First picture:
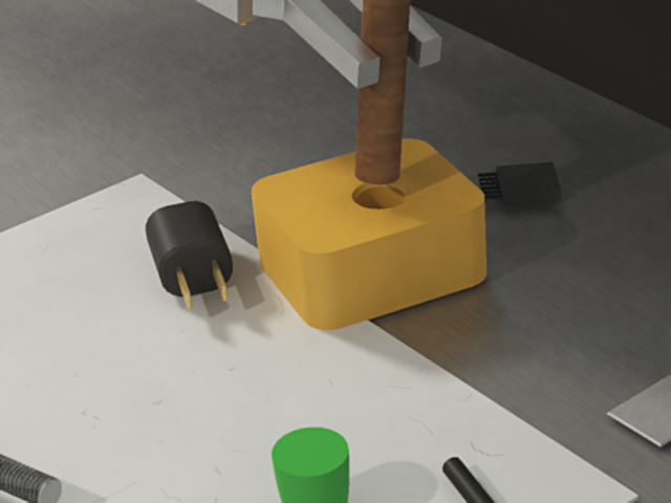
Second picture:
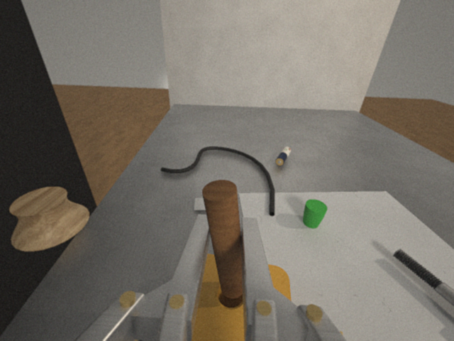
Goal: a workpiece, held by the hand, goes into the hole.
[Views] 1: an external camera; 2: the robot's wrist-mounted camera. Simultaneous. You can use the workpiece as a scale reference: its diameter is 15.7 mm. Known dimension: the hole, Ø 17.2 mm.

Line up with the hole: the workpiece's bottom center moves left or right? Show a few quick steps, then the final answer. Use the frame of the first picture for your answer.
Bottom at (377, 175), hole at (381, 194)
Gap along the axis ≈ 8.1 mm
Pushed straight in, it lands at (378, 195)
Its miss has a component of 2.4 px left
Scale that way ≈ 2.85 px/mm
Offset = 2.4 / 2.85 = 0.8 mm
So: right
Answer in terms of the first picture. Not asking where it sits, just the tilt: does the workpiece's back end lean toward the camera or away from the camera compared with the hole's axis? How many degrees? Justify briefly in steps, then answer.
If it were straight, the workpiece would be seen about 61° from end-on
It's seen about 65° from end-on
Its back end leans 65 - 61 = 4° away from the camera, so its bottom points toward the camera
So: 4° away
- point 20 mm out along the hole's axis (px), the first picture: (377, 144)
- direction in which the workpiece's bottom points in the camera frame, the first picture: [-0.04, 0.88, 0.47]
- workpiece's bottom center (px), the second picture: (232, 285)
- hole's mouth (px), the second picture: (230, 292)
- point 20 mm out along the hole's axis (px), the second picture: (232, 274)
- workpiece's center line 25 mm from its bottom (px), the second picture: (229, 261)
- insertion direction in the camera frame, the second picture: [-0.04, 0.85, 0.52]
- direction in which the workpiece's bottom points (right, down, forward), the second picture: [0.09, 0.85, 0.52]
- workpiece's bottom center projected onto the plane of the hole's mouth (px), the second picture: (232, 292)
